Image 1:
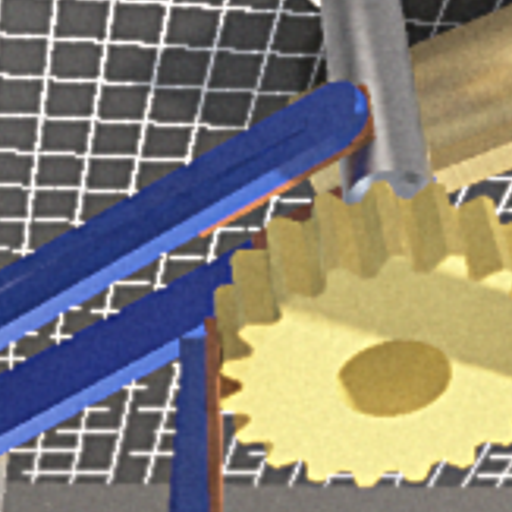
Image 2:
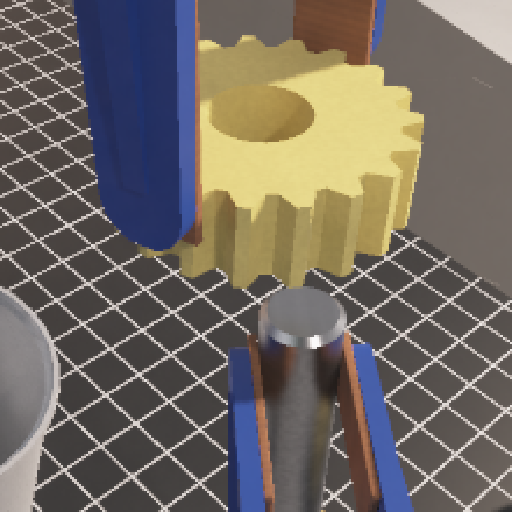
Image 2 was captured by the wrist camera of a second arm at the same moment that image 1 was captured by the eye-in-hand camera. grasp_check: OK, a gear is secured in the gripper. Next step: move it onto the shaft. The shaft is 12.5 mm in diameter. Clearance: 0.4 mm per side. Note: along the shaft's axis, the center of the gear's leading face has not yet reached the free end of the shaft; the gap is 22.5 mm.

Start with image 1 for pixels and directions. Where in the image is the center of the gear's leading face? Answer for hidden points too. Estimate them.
(378, 304)

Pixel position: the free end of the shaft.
(391, 210)

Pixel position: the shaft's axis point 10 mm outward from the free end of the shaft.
(400, 264)

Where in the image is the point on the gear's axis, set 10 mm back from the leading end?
(391, 369)

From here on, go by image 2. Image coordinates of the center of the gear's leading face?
(254, 189)

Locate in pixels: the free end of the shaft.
(303, 311)

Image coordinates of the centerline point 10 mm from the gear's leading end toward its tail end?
(259, 122)

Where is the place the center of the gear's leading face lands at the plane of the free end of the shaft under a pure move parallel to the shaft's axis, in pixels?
(250, 312)

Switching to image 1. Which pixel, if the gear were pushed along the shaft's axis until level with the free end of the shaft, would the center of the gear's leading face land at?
(360, 176)

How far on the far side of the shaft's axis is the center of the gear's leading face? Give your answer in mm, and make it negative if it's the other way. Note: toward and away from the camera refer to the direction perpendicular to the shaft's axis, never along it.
-6.8

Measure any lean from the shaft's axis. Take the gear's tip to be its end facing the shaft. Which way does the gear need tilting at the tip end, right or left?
Right

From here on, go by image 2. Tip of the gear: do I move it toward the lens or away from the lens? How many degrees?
Away from the lens, 3°

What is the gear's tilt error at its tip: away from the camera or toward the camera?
The tip is off by 3° toward the camera.
